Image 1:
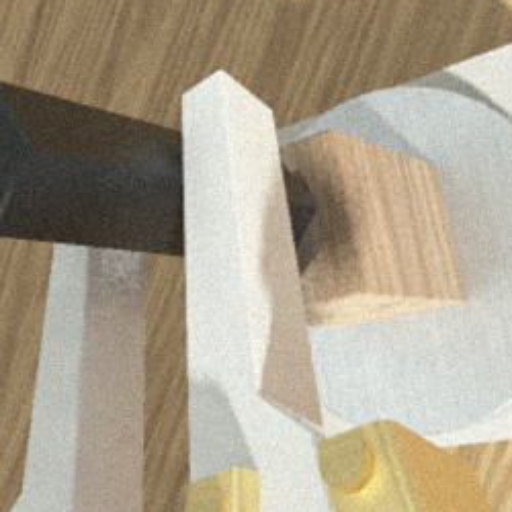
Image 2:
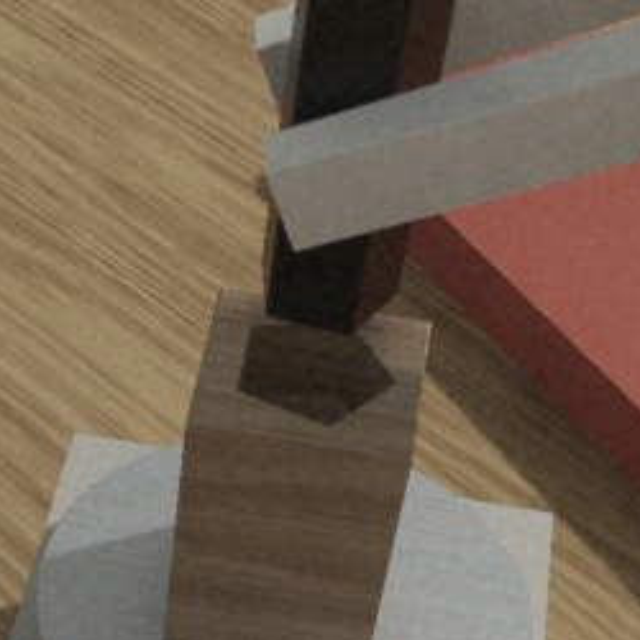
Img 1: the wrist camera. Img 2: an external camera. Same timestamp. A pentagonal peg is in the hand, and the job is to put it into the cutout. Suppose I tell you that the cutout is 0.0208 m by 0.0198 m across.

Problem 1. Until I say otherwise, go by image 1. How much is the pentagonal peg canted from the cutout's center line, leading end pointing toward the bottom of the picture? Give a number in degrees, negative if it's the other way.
0
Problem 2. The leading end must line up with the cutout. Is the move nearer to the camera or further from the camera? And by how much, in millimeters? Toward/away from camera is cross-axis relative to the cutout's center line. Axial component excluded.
further, 3.8 mm
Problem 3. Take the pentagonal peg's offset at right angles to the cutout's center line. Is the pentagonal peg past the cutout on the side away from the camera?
No
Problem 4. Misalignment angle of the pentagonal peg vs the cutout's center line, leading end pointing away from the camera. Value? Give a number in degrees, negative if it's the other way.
0
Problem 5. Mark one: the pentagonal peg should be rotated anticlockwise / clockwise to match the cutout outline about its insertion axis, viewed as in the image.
clockwise
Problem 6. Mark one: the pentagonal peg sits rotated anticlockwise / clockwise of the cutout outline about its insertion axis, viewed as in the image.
anticlockwise
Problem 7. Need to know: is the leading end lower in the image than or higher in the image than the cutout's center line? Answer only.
higher
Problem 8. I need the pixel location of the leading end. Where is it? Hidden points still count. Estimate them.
(269, 215)
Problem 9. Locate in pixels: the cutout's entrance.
(277, 228)
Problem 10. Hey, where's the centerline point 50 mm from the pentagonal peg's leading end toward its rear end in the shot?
(42, 172)
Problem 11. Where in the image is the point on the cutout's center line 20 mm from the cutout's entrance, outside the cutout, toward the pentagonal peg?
(208, 217)
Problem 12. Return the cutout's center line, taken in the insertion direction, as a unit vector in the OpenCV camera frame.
[0.63, 0.16, 0.76]
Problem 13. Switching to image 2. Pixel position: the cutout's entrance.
(312, 368)
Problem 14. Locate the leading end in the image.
(322, 292)
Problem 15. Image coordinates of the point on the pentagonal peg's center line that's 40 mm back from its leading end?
(369, 5)
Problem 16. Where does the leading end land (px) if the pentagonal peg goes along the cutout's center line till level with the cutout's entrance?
(313, 347)
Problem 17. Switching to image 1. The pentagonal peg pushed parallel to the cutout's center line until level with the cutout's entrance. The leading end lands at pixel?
(297, 220)
